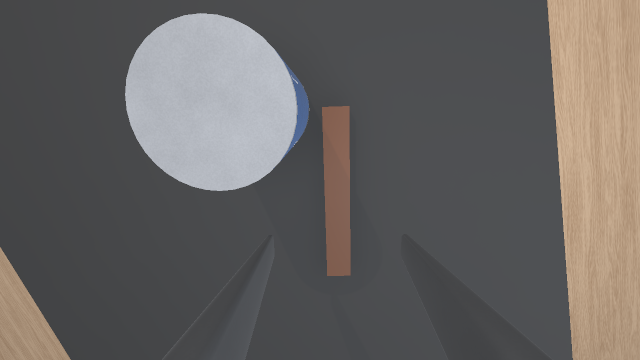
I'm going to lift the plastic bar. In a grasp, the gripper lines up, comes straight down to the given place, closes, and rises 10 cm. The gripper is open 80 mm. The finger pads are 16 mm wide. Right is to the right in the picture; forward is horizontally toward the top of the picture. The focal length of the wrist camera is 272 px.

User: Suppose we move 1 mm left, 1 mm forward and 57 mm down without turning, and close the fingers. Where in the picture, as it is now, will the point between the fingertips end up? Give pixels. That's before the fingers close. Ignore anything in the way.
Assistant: (332, 210)

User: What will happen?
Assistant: The fingers miss it, and close on air.
